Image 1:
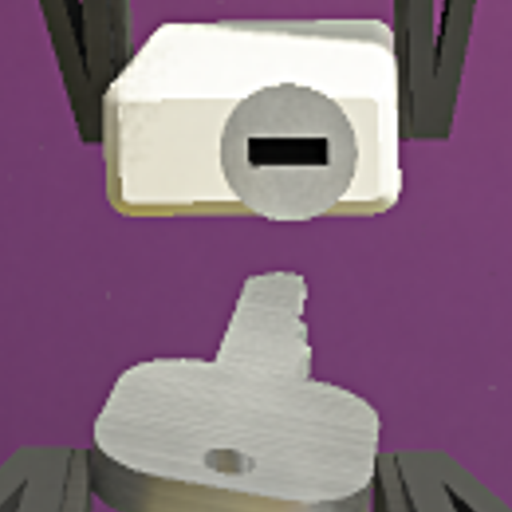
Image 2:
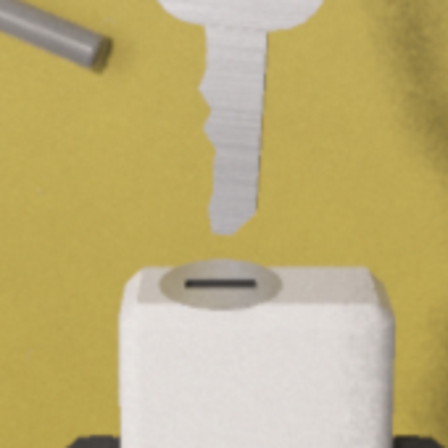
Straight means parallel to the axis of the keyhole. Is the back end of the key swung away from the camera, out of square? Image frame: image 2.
Yes
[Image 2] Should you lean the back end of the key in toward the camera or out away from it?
toward
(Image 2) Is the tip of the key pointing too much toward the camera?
Yes
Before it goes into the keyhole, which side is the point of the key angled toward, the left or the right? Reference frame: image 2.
It's angled toward the left.
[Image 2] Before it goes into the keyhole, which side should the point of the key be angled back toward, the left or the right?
It should be angled back toward the right.
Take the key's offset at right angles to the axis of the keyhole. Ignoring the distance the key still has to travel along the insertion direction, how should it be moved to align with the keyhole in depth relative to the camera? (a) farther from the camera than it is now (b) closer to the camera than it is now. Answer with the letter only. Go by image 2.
b
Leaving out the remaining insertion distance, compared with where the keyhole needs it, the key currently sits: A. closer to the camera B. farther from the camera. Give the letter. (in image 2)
B
